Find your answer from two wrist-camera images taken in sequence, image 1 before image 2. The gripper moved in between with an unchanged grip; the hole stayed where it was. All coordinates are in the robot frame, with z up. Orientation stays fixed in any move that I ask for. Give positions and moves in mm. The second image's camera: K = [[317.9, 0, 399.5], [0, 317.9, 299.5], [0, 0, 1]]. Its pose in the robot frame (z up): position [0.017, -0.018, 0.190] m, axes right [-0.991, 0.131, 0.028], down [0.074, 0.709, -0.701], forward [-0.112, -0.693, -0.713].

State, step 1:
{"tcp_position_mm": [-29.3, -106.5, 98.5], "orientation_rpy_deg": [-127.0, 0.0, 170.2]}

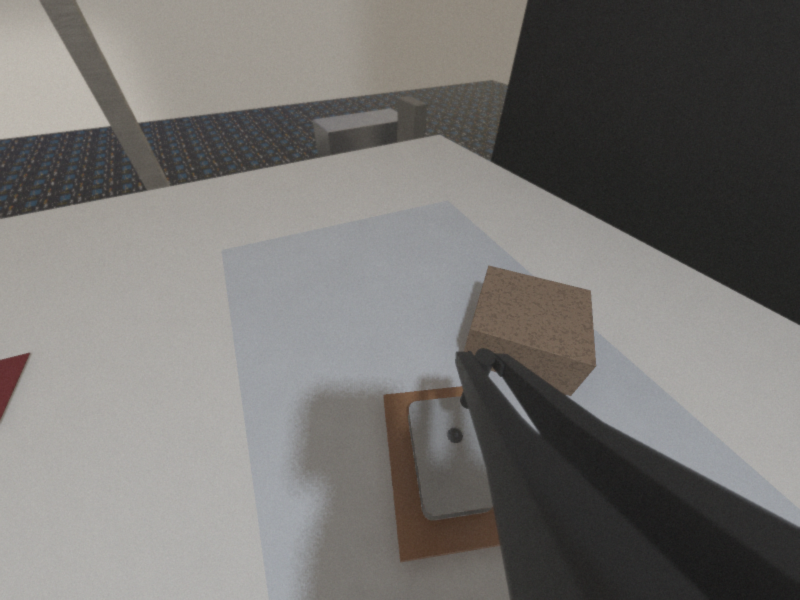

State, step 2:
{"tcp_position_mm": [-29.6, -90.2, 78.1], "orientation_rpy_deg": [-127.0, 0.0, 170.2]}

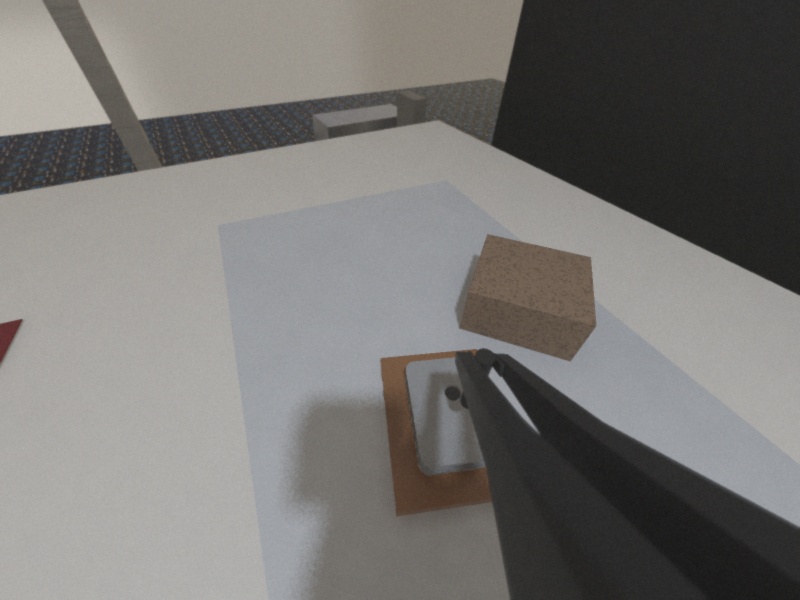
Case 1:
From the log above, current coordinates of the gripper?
[-29.6, -90.2, 78.1]
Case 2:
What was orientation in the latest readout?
[-127.0, 0.0, 170.2]
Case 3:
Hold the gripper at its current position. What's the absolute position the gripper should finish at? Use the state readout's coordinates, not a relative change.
[-29.6, -90.2, 78.1]
